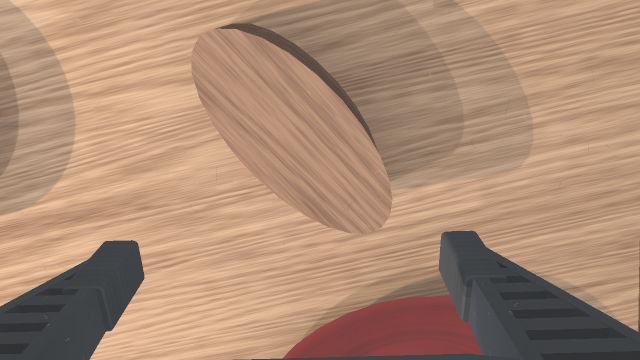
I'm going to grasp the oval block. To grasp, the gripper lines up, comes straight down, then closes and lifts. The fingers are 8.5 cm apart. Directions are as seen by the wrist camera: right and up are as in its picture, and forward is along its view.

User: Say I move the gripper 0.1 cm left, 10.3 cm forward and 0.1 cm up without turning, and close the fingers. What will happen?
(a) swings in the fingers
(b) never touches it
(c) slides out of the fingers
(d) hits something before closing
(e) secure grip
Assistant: c

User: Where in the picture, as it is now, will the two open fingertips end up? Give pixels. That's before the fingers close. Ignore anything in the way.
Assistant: (218, 222) and (384, 218)

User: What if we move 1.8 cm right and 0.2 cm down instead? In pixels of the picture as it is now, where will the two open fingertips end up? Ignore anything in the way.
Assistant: (206, 267) and (503, 259)

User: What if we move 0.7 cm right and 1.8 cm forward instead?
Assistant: (183, 250) and (444, 243)

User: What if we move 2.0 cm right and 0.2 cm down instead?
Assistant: (213, 265) and (510, 257)

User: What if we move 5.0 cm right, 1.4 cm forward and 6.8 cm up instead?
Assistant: (316, 39) and (585, 30)
